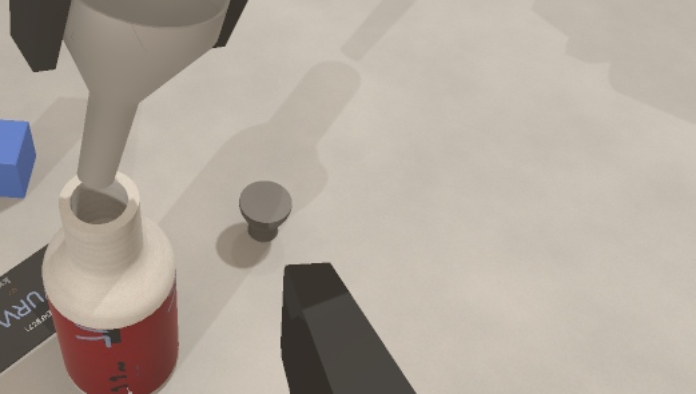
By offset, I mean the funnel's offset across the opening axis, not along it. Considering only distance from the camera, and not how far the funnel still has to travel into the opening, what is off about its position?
It is too far from the camera
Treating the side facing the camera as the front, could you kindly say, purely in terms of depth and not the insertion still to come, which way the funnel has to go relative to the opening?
Toward the front
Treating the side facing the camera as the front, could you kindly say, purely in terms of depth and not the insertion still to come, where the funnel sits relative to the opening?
Behind it
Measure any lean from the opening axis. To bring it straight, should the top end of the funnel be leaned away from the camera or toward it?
Lean it 7 degrees toward the camera.
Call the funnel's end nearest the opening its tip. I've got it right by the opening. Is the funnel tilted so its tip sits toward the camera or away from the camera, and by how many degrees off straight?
Tip toward the camera, 7°
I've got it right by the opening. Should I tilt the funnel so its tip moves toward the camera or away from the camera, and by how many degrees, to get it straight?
Tip away from the camera, 7°
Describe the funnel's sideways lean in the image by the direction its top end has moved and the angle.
Right, 16°
